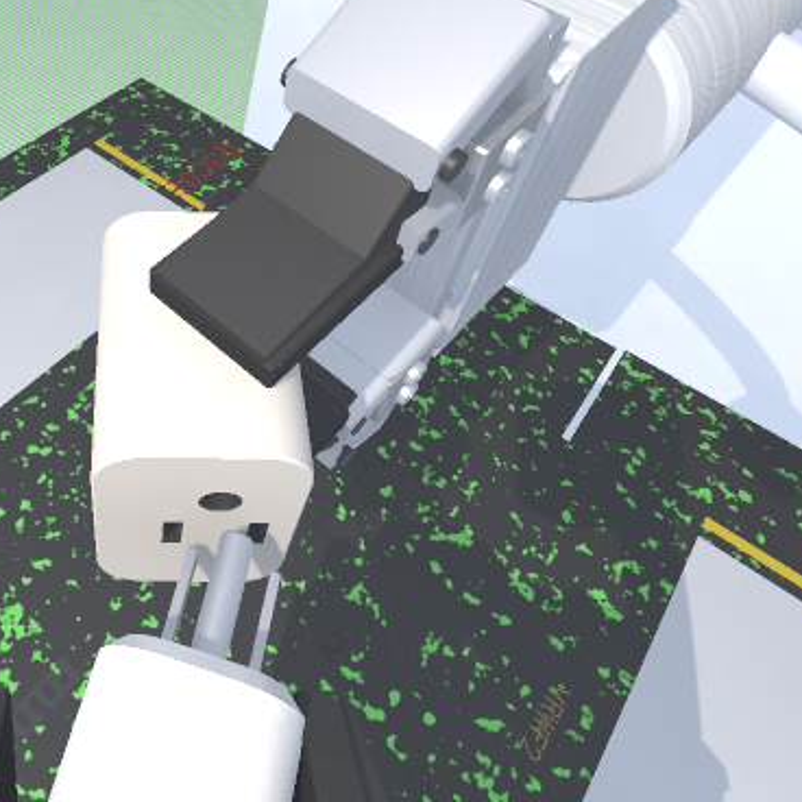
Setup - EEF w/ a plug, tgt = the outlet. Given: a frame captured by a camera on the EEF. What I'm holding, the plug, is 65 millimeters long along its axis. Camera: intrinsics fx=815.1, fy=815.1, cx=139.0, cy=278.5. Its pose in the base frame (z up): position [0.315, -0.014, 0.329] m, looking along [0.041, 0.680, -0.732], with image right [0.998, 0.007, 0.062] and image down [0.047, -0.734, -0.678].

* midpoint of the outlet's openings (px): (216, 519)
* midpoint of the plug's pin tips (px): (235, 552)
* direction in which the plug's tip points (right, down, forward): [0.31, -0.74, 0.60]
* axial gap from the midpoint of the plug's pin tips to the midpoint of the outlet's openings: 3 mm
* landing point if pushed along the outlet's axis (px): (234, 531)
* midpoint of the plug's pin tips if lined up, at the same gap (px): (218, 540)
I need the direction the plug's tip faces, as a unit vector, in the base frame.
[0.30, 0.95, 0.08]
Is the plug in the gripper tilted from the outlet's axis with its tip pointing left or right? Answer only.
right
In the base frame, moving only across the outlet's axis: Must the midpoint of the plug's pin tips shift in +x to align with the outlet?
no
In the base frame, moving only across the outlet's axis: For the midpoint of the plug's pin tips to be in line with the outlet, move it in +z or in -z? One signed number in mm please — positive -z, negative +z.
-4
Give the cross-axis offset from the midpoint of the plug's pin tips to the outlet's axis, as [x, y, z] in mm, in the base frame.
[-3.2, -0.2, 4.3]
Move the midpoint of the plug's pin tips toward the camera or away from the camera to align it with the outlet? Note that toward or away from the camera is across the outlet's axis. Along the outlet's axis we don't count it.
toward
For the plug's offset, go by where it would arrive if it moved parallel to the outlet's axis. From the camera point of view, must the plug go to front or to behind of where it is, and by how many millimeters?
To front, 5 mm
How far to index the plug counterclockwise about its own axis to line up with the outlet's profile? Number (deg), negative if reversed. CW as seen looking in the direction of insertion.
-2
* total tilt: 18°
